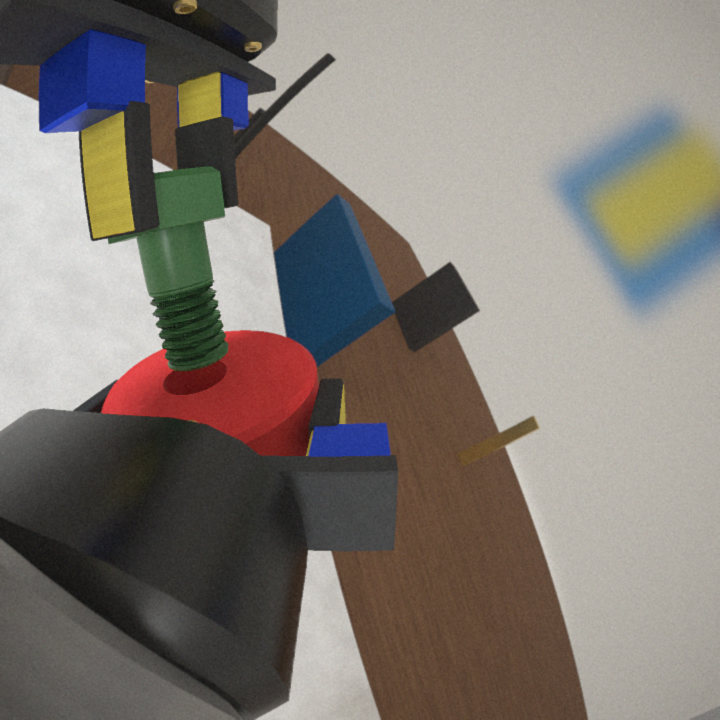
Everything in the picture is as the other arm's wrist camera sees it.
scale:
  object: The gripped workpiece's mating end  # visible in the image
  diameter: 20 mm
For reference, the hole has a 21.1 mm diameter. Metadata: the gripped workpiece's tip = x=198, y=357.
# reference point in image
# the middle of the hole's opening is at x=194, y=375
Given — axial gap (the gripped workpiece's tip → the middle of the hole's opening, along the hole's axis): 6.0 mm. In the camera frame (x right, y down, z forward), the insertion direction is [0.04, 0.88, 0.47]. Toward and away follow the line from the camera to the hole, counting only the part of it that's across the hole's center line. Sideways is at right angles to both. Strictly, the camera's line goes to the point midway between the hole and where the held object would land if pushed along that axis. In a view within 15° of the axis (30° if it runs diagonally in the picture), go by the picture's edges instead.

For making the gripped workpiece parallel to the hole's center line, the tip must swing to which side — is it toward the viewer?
No
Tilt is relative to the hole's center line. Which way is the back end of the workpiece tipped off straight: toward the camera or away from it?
The back end is tipped away from the camera.
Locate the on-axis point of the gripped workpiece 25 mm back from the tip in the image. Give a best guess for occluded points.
x=178, y=275
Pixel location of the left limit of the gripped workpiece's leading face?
x=170, y=366
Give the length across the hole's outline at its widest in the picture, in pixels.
66
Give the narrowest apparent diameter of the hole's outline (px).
31
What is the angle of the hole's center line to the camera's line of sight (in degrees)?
63
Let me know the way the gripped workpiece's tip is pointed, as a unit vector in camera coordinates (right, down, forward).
[0.09, 0.91, 0.41]
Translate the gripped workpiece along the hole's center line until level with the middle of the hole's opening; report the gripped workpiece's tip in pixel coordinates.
x=203, y=375
